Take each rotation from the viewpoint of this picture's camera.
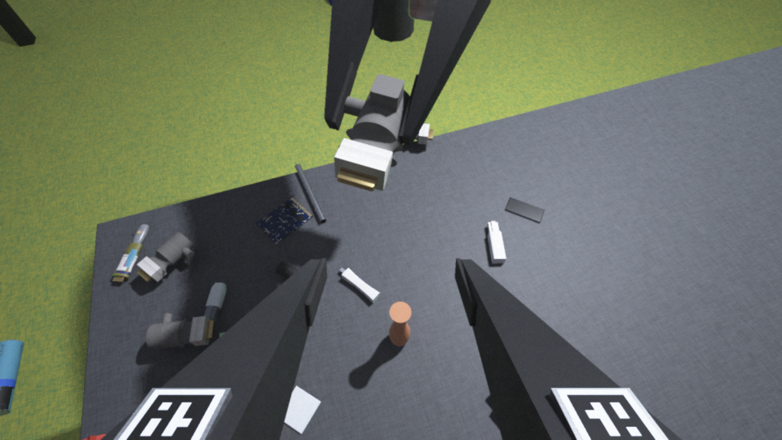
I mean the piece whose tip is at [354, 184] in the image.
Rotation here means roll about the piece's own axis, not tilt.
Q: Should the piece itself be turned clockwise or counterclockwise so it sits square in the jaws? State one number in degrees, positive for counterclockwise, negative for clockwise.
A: +5
